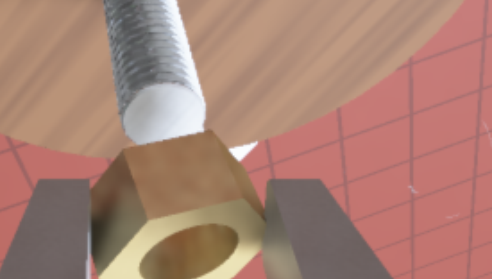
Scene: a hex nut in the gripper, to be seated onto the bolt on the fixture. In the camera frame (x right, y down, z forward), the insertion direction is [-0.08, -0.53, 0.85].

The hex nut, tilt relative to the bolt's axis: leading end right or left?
left

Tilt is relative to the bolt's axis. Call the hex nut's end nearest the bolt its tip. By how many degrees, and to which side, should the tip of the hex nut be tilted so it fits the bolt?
9° to the right

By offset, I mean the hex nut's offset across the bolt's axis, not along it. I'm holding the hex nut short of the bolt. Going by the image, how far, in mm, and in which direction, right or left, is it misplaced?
2 mm, left

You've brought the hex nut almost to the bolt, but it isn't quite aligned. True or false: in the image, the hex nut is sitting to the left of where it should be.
True

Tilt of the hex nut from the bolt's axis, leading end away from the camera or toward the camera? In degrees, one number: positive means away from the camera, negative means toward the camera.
-13

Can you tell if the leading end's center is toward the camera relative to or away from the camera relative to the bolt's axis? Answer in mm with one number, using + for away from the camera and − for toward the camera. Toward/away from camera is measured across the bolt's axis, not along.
1

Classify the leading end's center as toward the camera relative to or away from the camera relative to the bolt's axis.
away
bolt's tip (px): (163, 118)
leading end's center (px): (161, 185)
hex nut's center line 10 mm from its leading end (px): (188, 253)
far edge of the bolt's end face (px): (169, 150)
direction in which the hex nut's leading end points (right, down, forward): [-0.27, -0.66, 0.70]
